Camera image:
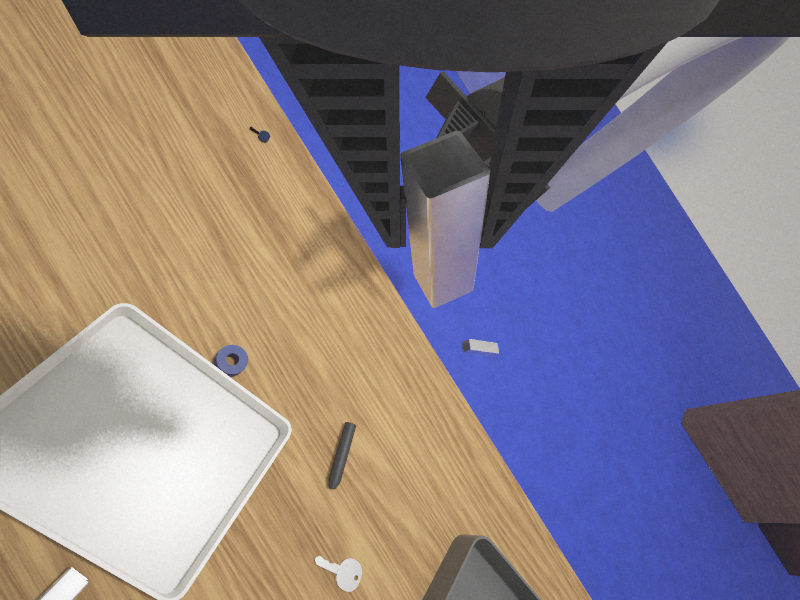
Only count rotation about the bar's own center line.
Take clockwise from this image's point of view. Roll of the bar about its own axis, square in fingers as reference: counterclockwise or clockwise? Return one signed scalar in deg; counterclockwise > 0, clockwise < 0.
25
